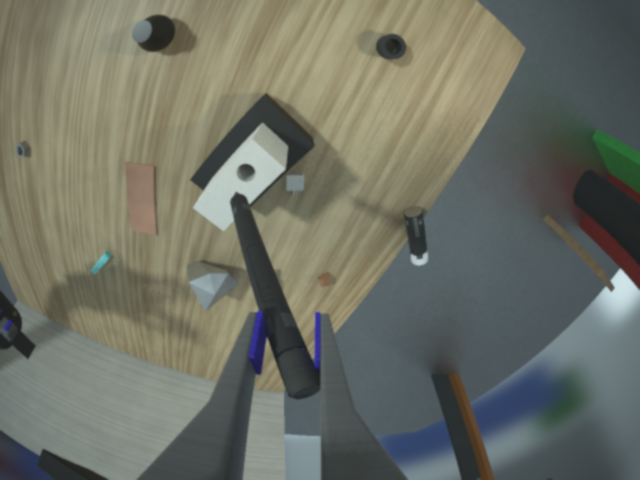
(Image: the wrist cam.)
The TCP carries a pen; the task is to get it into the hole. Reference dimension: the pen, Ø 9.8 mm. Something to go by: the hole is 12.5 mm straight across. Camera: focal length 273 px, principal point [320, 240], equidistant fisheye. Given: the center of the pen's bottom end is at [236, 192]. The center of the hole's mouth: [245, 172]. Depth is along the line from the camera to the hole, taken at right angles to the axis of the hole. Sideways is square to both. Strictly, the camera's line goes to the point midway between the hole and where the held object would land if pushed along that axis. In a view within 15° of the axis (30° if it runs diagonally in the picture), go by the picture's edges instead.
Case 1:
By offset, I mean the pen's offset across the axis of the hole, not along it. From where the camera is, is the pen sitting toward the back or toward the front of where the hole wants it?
back
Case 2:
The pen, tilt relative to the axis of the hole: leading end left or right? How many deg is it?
16° left
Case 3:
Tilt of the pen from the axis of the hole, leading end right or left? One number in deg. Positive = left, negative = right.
16
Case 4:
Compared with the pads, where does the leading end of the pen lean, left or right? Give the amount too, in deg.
22° left
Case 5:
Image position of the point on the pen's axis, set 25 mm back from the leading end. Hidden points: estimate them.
[241, 212]
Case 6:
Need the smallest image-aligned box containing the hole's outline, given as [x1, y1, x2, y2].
[236, 163, 255, 181]
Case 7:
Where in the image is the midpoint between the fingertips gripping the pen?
[290, 322]
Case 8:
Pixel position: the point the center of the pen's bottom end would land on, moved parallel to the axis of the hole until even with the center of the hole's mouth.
[241, 179]
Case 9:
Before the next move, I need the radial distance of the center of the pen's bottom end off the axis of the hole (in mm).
6
